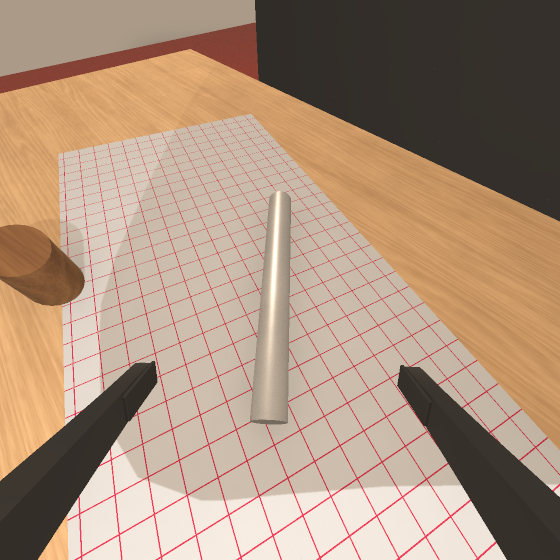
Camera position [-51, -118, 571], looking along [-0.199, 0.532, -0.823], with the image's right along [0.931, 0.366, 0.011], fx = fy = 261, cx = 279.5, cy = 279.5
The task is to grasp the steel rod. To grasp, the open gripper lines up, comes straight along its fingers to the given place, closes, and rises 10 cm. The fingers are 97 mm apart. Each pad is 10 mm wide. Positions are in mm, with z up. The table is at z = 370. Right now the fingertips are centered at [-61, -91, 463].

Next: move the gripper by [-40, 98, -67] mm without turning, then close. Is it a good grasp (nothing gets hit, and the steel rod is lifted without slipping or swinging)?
No.

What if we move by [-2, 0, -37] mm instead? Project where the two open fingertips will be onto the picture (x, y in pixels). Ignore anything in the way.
[180, 389] and [366, 392]

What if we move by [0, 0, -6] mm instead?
[162, 375] and [393, 378]
